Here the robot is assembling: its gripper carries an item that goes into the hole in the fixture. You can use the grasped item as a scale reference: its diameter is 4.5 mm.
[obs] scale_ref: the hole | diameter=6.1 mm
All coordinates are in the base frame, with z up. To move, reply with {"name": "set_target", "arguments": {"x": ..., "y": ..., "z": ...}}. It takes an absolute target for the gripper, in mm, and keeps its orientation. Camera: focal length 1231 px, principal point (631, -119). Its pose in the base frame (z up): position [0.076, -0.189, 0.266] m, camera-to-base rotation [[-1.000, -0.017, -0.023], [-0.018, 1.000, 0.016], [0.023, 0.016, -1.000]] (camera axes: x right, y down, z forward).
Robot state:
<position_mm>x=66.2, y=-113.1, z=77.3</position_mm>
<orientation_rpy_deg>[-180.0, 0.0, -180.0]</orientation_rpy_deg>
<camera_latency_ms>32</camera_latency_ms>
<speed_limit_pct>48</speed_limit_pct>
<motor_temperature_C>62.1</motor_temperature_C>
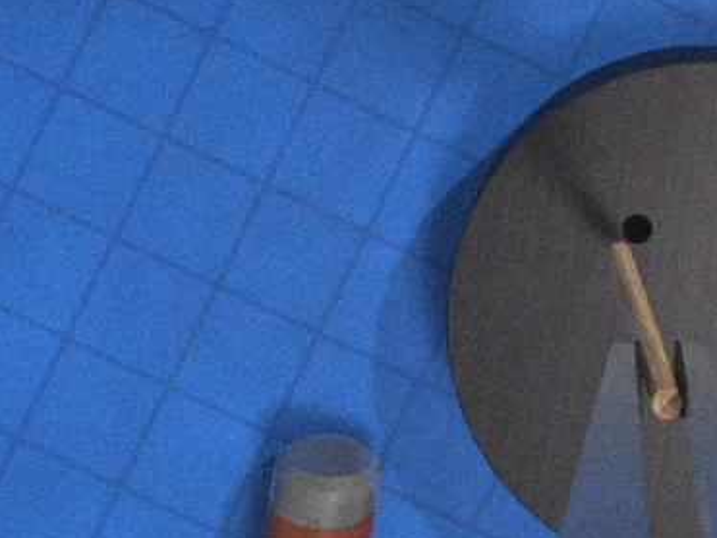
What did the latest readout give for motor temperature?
62.1 C

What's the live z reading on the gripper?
77.3
